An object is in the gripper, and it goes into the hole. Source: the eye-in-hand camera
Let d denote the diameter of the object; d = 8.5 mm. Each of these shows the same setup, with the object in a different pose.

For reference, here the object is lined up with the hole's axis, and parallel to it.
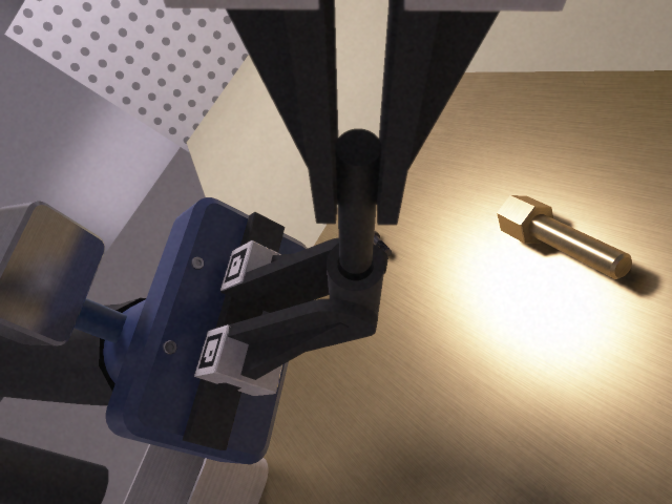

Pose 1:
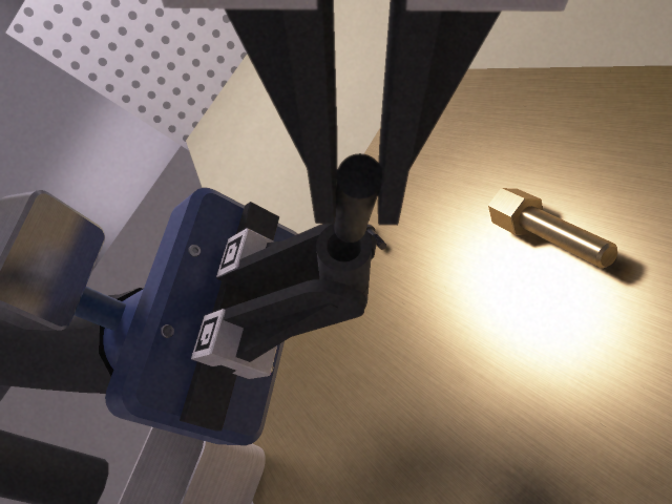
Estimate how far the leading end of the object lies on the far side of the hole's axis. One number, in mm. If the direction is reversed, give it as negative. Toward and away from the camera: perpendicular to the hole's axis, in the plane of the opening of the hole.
1

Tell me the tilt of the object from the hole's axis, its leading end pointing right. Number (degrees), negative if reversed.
-2

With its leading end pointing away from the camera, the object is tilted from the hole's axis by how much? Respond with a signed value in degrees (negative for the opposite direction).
18

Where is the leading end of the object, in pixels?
[349, 227]

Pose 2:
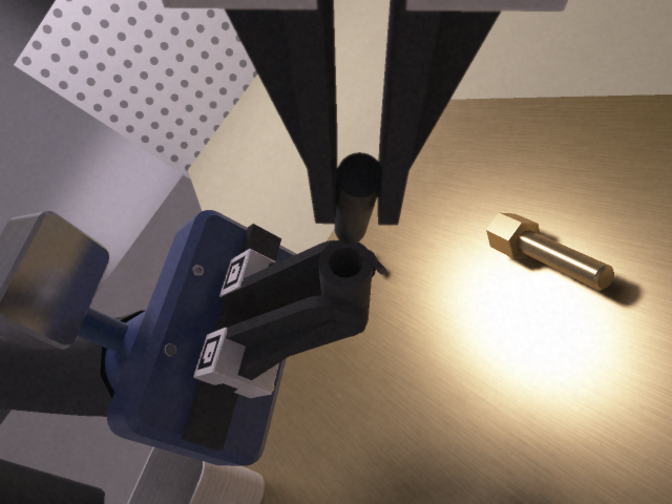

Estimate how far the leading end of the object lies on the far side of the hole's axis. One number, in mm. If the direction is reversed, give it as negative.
3

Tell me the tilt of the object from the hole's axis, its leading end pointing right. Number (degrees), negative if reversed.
-2

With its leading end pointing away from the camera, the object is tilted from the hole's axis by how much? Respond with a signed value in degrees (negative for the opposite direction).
20

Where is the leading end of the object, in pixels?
[350, 228]

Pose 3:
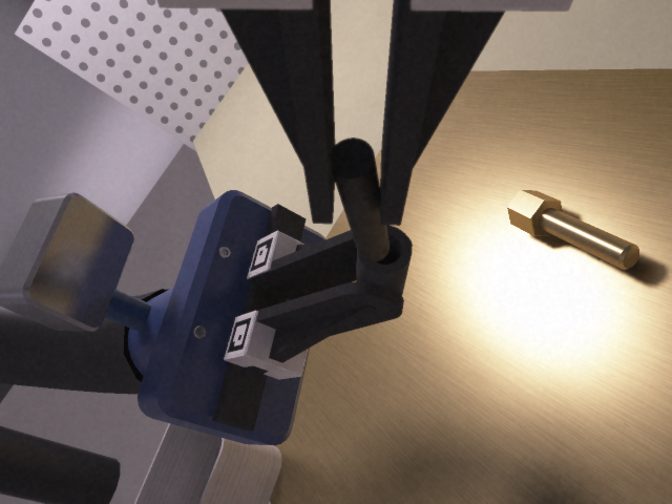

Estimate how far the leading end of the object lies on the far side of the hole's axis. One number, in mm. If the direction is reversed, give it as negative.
-5

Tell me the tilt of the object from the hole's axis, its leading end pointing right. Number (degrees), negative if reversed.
6

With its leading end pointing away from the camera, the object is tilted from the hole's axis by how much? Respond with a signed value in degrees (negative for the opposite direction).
8

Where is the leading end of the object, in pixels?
[373, 246]

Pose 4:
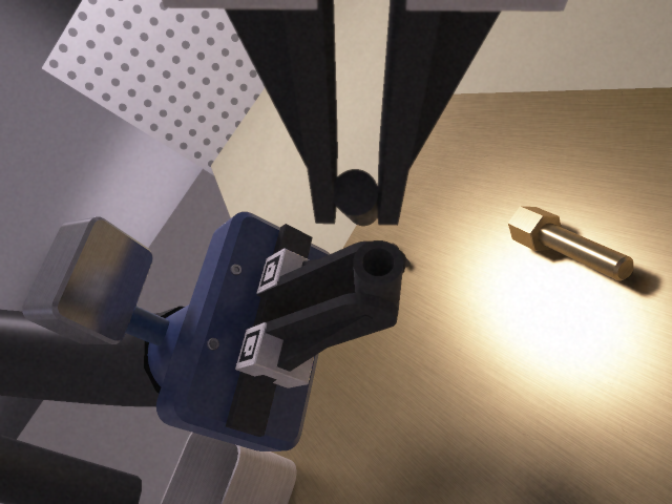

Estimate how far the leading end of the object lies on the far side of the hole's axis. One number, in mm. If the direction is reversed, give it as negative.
1

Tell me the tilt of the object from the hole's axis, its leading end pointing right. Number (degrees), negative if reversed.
1

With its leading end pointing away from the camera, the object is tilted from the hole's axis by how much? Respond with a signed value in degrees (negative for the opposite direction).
29

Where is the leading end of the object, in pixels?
[363, 210]

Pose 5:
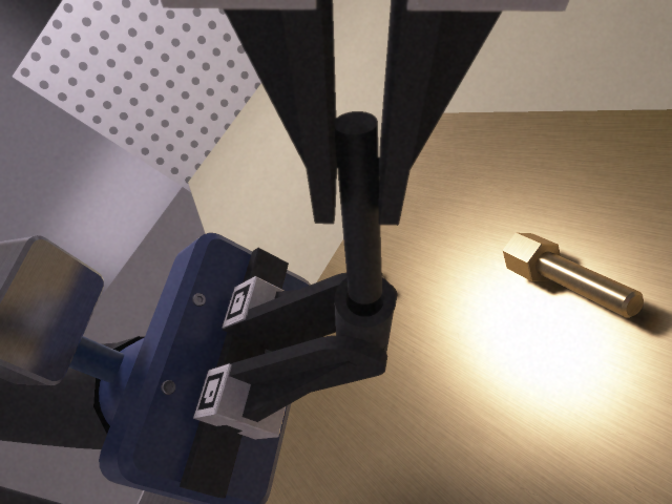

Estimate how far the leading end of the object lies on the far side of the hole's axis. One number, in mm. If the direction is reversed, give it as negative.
0

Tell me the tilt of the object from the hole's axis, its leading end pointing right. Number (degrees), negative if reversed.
4

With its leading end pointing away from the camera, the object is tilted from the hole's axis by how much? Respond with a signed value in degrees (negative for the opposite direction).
-16

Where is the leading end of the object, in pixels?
[365, 291]

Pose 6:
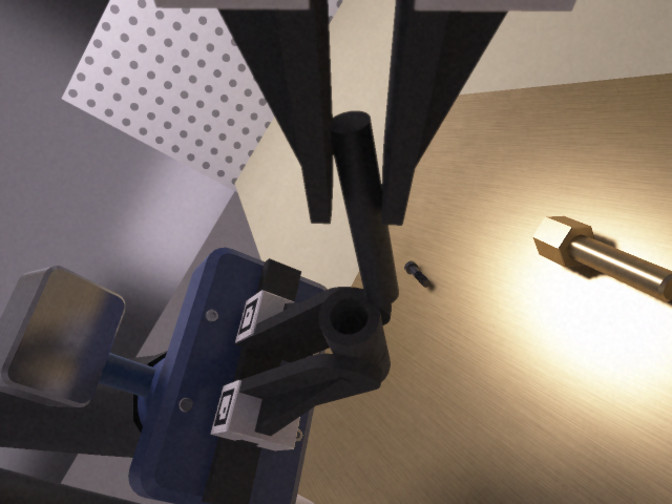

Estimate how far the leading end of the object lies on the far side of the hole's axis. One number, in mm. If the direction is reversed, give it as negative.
2

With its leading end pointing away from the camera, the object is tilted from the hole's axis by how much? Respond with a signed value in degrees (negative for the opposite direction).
-20

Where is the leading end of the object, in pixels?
[382, 293]

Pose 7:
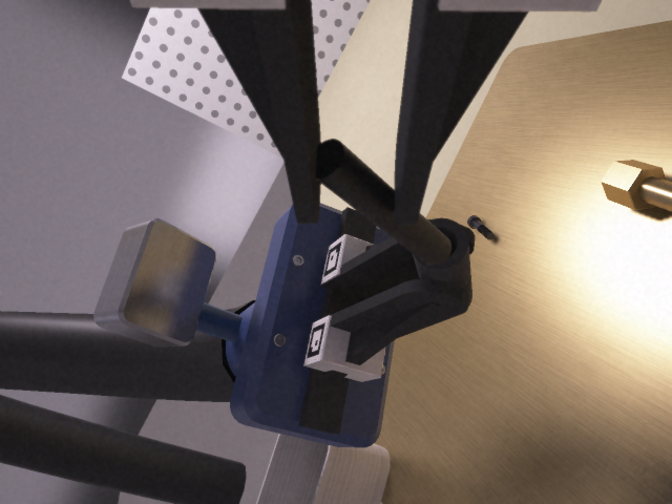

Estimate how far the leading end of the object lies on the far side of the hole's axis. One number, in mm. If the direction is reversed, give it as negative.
-7

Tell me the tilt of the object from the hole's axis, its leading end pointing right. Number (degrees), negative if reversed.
21

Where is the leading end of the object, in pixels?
[435, 250]
